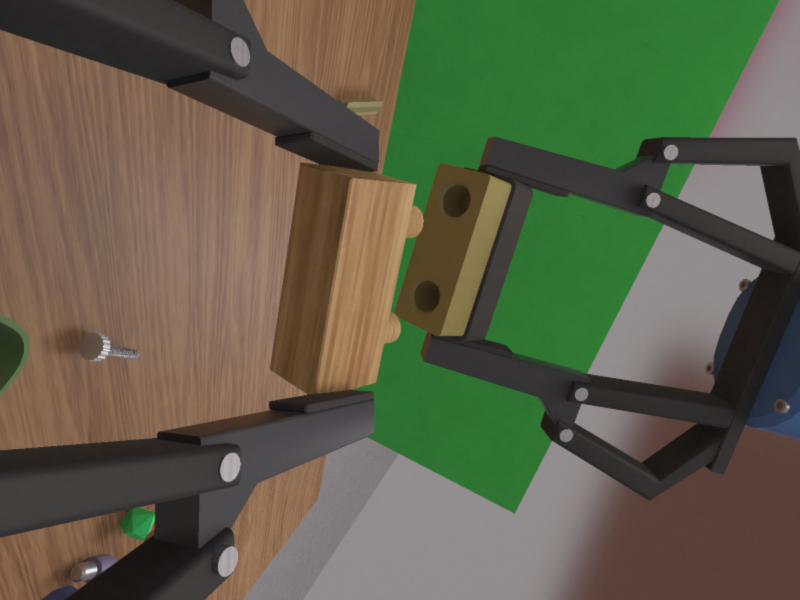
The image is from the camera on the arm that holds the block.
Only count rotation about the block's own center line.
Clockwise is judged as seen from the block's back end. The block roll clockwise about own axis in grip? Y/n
yes
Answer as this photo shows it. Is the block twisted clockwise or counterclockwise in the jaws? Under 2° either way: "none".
clockwise
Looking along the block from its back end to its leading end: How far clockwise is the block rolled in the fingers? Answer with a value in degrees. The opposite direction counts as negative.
20
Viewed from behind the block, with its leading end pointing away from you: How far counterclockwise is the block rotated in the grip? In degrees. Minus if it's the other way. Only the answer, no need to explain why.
-20
